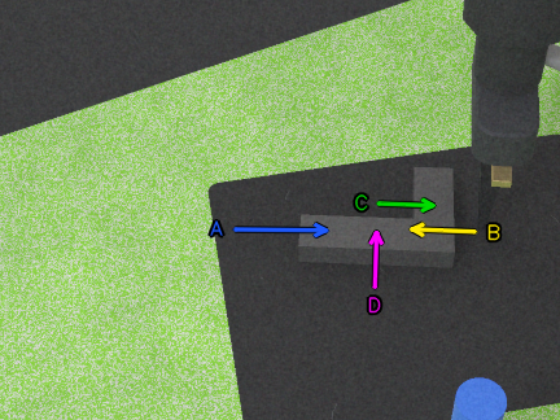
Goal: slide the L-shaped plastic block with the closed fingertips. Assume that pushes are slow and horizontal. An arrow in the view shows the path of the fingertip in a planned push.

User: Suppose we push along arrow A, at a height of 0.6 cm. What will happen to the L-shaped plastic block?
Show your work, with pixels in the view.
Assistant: The push goes from (235, 229) to (325, 230).
In the view, it goes mostly right.
The center of mass is at (394, 228).
The push's line passes through the center of mass.
Pushing right, through the center of mass, slides it with almost no turn.
Answer: It slides along with almost no turn.
